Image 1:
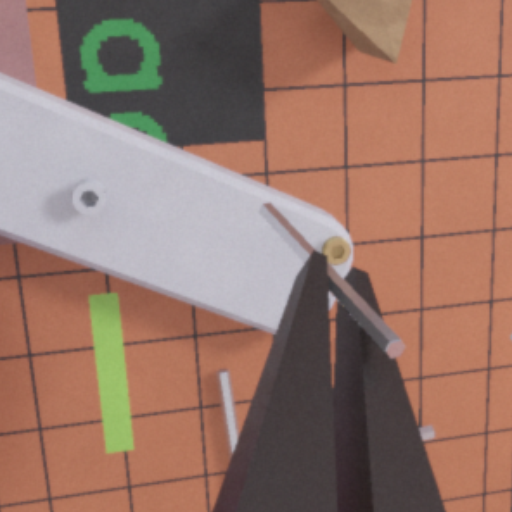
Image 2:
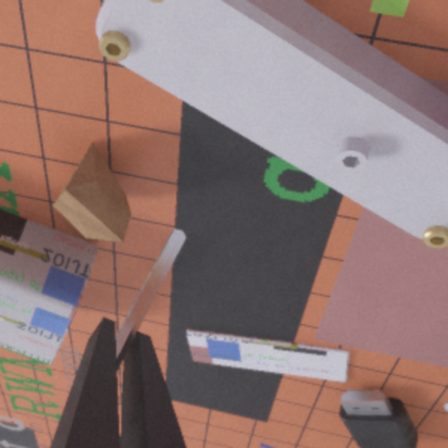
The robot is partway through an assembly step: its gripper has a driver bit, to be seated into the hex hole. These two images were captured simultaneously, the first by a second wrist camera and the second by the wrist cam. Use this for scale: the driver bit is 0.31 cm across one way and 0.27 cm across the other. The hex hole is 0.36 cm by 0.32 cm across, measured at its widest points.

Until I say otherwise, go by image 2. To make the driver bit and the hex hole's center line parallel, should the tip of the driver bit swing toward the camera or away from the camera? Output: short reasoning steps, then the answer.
Tip at [178, 234]
20 mm back along its center line: [139, 309]
If it were straight, that would be at [153, 322]
The difference has a component of 7.6 px toward the camera
At about 2.83 px/mm, that's 7.6 / 2.83 = 2.7 mm
Its back end leans asin(2.7 / 20) = 8° that way, so its tip points away from the camera
Final answer: Toward

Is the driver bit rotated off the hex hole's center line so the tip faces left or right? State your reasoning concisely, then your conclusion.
Tip at [178, 234]
20 mm back along its center line: [139, 309]
If it were straight, that would be at [153, 322]
The difference has a component of 15.1 px left
At about 5.55 px/mm, that's 15.1 / 5.55 = 2.7 mm
Its back end leans asin(2.7 / 20) = 8° that way, so its tip points right
Final answer: Right

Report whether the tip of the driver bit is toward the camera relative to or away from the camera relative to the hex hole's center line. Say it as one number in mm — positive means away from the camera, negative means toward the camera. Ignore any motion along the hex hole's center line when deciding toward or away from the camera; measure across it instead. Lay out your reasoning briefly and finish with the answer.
Image 2: tip at [178, 234], hex hole at [351, 161]
Image 1: tip at [266, 210], hex hole at [89, 198]
Let g be the gap along the axis, d the offset away from image 2's camera, and s the offset to the right in image 2
s ≈ -29.2 mm
In image 2 it looks 17.0 mm out along the axis: 0.74 g + 0.67 d + 0.07 s = 17.0
In image 1 it looks 5.1 mm out along the axis: 0.23 g - 0.97 d - 0.04 s = 5.1
Solving: g = 24.2 mm, d = 1.7 mm
Final answer: +1.7
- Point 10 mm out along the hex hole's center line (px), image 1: [91, 211]
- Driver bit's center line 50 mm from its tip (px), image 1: [393, 347]
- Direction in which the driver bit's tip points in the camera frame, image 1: [-0.39, -0.43, 0.81]
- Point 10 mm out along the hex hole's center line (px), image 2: [344, 201]
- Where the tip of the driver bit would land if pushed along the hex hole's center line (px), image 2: [205, 139]
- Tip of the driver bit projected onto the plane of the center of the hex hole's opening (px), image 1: [241, 179]

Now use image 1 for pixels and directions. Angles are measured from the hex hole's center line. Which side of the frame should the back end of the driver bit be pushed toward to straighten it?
Left

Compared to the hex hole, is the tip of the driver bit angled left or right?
Left.
